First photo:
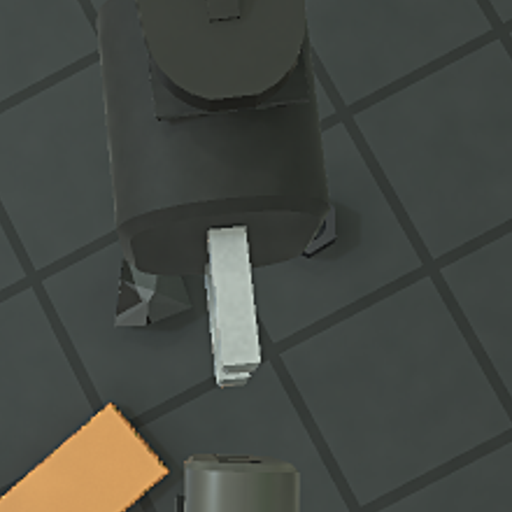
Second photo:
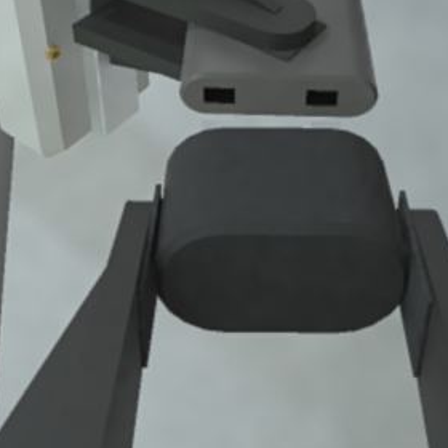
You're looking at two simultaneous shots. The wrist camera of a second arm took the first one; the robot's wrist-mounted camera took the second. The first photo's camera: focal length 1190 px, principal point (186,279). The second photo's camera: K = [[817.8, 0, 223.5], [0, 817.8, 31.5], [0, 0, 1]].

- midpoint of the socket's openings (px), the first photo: (235,458)
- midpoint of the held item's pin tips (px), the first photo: (237,378)
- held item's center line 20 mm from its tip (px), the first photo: (218,213)
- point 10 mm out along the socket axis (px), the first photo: (237,373)
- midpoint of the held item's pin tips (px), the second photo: (270,126)
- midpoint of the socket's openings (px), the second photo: (270,96)
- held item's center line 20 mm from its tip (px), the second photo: (275,190)
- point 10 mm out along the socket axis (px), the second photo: (270,128)
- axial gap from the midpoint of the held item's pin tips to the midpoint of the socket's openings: 9.4 mm
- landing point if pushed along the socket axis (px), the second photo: (270,96)
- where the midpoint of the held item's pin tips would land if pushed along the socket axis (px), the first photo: (235,458)
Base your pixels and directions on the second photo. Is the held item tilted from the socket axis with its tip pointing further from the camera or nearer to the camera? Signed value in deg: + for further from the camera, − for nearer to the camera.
7
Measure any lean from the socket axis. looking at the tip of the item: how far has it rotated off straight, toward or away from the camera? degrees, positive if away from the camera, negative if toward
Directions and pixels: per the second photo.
+7°
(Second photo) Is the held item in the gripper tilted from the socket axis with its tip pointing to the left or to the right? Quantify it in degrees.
left, 2 degrees
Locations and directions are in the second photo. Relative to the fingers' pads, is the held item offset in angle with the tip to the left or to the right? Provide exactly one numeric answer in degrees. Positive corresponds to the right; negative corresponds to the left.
-2
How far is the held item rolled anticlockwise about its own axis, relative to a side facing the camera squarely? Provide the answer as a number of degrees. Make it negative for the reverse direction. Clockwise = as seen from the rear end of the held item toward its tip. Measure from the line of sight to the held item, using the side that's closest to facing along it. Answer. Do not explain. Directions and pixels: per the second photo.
-5
